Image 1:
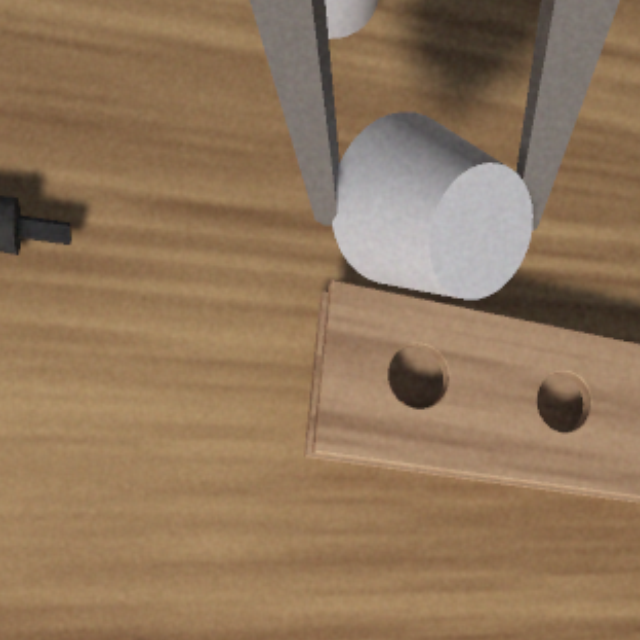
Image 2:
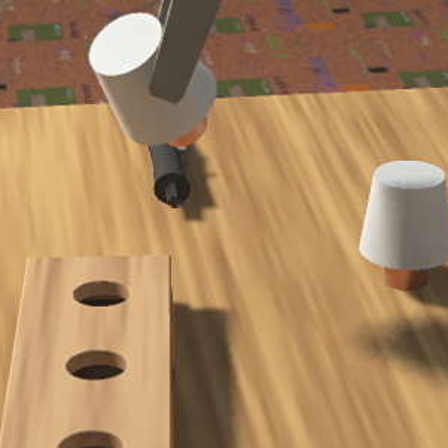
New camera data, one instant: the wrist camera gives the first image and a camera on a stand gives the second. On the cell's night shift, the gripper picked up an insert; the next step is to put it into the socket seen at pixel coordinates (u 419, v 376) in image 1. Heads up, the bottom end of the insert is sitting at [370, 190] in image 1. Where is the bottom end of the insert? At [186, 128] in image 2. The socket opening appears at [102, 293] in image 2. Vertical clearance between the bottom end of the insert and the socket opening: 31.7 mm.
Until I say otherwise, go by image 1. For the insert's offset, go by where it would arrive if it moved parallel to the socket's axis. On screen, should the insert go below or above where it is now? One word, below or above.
below
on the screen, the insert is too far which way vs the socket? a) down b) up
b
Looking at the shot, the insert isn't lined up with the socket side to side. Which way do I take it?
Right
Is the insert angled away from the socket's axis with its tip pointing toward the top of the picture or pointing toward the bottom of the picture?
up
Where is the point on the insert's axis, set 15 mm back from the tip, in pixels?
[423, 210]
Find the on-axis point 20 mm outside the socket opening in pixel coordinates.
[453, 357]
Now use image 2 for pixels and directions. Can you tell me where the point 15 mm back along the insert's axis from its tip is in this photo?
[156, 86]
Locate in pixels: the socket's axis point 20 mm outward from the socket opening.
[96, 213]
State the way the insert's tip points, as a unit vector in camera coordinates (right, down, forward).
[0.31, 0.48, 0.82]
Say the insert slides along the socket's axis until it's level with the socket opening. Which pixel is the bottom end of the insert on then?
[191, 251]
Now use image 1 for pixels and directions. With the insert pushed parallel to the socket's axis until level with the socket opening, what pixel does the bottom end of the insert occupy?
[329, 251]
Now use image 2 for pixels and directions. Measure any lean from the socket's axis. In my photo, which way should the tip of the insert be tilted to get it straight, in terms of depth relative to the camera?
Toward the camera
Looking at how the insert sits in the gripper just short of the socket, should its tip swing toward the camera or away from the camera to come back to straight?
Its tip should swing 23° toward the camera.
